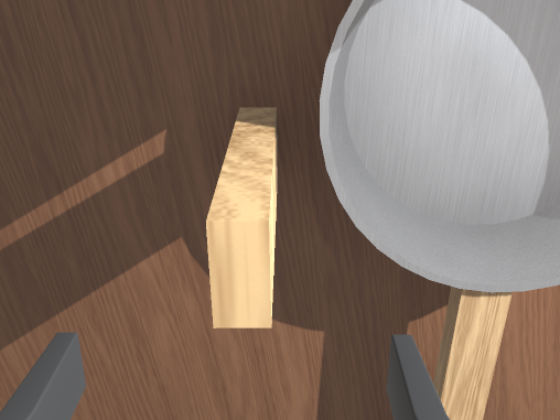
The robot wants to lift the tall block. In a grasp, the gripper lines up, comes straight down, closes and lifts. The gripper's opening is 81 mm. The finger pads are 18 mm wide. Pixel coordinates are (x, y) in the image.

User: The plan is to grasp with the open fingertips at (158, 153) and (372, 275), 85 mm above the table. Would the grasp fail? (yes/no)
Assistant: no
